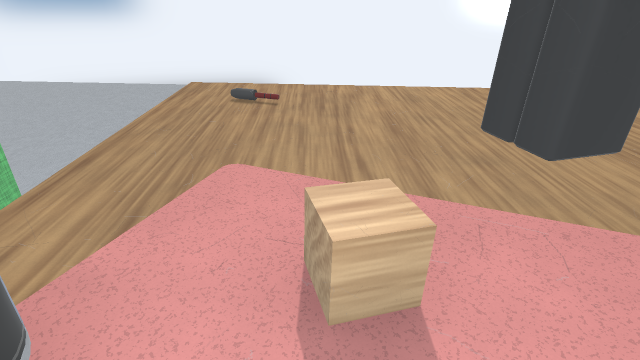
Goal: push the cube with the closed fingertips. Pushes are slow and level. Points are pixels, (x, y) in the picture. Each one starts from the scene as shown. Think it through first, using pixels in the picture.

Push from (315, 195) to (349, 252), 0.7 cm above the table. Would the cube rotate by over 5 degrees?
Center of mass: (361, 245)
The line of the push goes through the center of mass.
That leaves almost no lever to turn it.
Answer: No

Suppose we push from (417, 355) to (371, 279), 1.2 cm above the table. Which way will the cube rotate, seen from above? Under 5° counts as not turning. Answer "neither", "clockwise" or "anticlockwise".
Center of mass: (361, 245)
The line of the push goes through the center of mass.
That leaves almost no lever to turn it.
Answer: neither

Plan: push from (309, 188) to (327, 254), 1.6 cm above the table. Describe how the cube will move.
Center of mass: (361, 245)
Looking along the push, its line passes 1.4 cm right of the center of mass.
Pushing on the right turns it counterclockwise.
Answer: It slides, and turns counterclockwise by about 30° (seen from above).

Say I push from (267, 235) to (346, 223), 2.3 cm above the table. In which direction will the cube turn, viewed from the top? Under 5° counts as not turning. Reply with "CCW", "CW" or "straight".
Center of mass: (361, 245)
Looking along the push, its line passes 1.1 cm left of the center of mass.
Pushing on the left turns it clockwise.
Answer: CW

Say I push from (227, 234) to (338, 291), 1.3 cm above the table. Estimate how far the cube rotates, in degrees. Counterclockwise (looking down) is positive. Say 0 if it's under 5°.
Center of mass: (361, 245)
Looking along the push, its line passes 2.1 cm right of the center of mass.
Pushing on the right turns it counterclockwise.
Answer: 22

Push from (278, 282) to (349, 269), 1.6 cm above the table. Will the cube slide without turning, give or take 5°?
Center of mass: (361, 245)
Looking along the push, its line passes 0.9 cm right of the center of mass.
Pushing on the right turns it counterclockwise.
Answer: No.
